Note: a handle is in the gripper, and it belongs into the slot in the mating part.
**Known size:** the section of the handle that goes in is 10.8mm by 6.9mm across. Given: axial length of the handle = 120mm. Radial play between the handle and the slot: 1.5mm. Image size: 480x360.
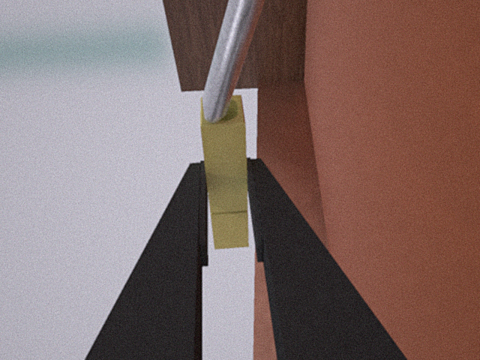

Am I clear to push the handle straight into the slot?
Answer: No. Tilt the handle's rear end 18° to the left and 7° away from the viewer, pivoting on its leading end. Roll it 4° clockwise, as seen from its rear end. Shift the handle 3.4 mm to the right and 5.0 mm away from the viewer. Then slide it straight in.
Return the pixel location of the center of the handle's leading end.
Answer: (211, 115)
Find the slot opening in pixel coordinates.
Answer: (221, 109)
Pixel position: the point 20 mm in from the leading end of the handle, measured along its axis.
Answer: (229, 56)
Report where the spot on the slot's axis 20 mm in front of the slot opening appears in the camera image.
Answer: (217, 45)
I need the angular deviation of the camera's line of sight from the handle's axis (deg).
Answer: 53
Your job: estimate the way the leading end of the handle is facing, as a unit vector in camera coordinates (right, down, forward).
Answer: [-0.29, 0.66, 0.69]
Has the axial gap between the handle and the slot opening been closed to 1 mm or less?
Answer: Yes
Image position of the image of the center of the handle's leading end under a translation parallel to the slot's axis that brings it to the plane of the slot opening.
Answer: (211, 118)
